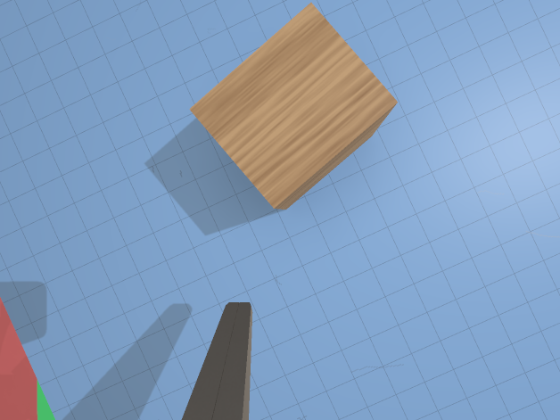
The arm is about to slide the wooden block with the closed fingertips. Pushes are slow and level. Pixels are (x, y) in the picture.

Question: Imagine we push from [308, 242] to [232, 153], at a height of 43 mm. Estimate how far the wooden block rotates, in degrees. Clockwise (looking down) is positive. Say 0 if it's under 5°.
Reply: 32
